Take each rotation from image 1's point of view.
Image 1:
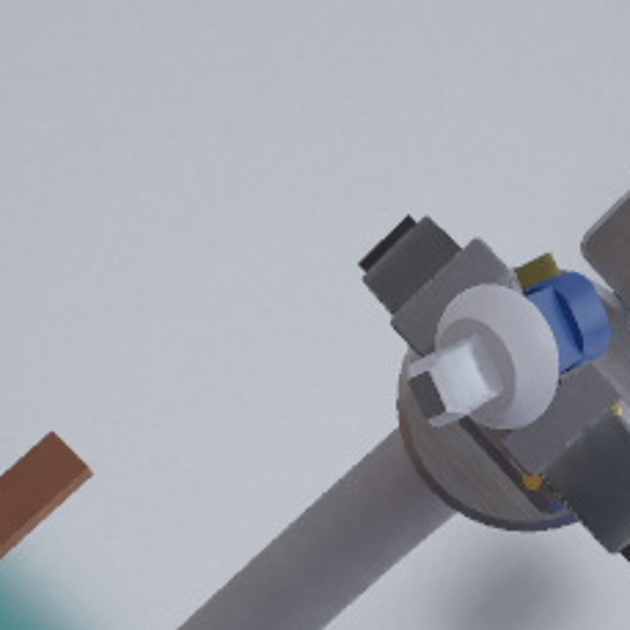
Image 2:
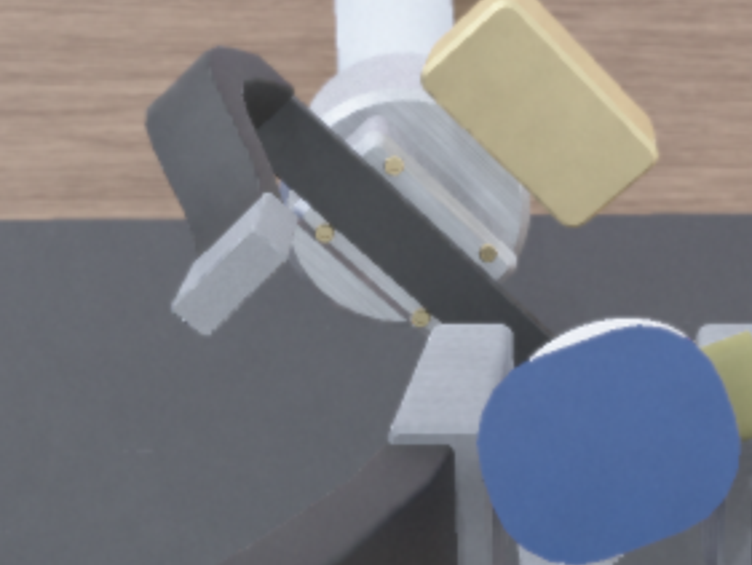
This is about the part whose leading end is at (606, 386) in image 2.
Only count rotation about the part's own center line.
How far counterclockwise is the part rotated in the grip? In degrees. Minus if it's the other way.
-20

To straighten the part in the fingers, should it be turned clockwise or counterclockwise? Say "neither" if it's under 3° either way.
counterclockwise
